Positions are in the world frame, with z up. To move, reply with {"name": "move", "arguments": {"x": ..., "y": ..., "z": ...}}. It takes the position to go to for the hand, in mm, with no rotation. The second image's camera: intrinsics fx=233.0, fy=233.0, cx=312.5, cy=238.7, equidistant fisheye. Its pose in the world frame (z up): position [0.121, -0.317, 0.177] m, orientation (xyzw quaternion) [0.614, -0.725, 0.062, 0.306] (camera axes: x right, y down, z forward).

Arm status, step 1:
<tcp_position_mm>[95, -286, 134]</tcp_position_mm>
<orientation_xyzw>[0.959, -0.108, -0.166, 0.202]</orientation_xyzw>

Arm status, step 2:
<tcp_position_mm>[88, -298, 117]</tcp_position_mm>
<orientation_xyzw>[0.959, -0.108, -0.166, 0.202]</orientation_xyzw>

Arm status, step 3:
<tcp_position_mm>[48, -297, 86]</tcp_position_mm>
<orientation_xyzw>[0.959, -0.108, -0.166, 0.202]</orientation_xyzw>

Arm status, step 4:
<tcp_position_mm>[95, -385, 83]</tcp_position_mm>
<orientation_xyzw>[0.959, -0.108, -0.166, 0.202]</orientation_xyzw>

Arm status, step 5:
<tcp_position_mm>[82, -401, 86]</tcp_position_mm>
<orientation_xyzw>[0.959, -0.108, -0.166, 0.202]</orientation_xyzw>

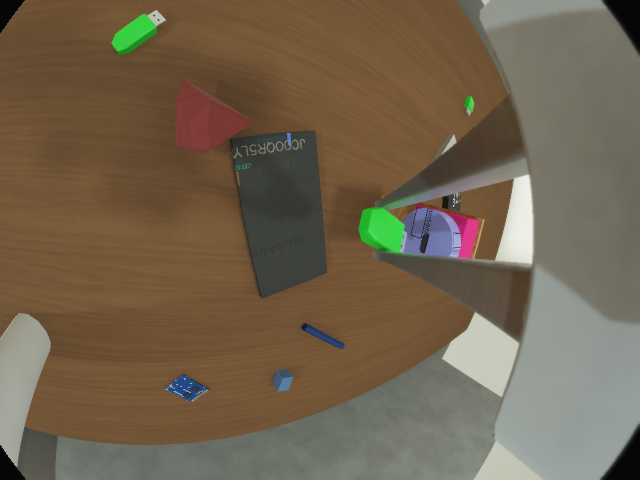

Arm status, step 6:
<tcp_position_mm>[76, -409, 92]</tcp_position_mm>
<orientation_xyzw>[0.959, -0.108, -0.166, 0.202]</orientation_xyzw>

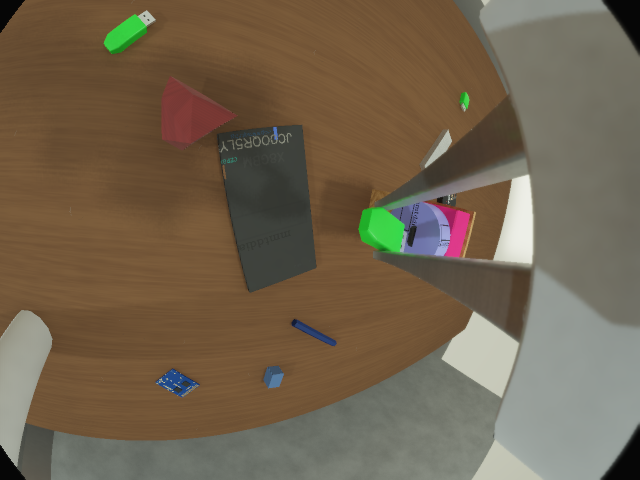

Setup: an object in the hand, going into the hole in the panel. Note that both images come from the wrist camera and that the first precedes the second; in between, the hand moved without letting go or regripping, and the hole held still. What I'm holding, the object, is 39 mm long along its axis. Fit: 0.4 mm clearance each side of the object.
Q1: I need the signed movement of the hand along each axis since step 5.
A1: [-6, -8, 6]

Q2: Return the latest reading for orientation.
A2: [0.959, -0.108, -0.166, 0.202]

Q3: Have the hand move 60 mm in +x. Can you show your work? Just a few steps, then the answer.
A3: Now at [76, -409, 92]
Move by [60, 0, 0]
x: 76 + 60 = 136
y: -409 + 0 = -409
z: 92 + 0 = 92
So: {"name": "move", "arguments": {"x": 136, "y": -409, "z": 92}}
